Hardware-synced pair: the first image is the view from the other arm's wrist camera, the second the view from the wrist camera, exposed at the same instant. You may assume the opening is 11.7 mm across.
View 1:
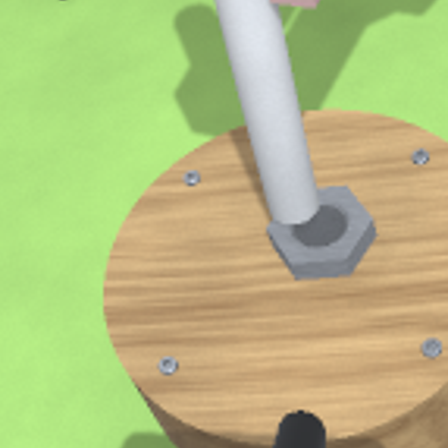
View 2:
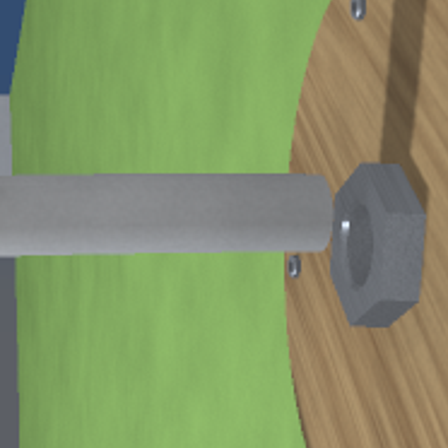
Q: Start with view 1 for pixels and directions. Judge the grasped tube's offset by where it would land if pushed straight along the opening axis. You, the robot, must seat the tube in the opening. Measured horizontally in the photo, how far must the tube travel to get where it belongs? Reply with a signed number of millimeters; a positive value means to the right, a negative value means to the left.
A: +4 mm
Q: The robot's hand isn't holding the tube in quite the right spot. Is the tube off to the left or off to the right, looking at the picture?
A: It's off to the left.
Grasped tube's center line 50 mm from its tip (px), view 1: (253, 32)
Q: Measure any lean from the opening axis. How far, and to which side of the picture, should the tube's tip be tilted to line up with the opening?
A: 2° to the right
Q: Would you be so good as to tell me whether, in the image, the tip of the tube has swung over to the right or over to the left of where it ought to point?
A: It has swung 2° over to the left.
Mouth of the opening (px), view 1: (319, 223)
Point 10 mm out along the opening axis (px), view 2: (290, 242)
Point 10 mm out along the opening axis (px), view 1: (310, 194)
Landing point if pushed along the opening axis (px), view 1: (298, 218)
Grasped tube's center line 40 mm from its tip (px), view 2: (45, 214)
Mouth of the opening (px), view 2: (356, 245)
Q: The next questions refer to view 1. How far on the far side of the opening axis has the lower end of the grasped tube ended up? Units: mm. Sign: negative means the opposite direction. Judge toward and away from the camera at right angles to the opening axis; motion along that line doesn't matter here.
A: 3
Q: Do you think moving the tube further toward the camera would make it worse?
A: No
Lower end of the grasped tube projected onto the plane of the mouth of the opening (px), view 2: (350, 214)
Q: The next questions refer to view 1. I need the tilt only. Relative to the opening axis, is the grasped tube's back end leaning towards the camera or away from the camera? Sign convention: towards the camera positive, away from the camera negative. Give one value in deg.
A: 1
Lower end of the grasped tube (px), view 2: (319, 212)
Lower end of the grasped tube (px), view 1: (294, 204)
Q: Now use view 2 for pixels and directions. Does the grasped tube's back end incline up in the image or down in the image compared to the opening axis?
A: Down
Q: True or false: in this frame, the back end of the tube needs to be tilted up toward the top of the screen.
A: True
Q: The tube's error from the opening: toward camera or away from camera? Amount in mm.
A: Away from camera, 3 mm.
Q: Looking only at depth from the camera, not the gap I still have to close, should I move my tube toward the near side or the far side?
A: Toward the near side.
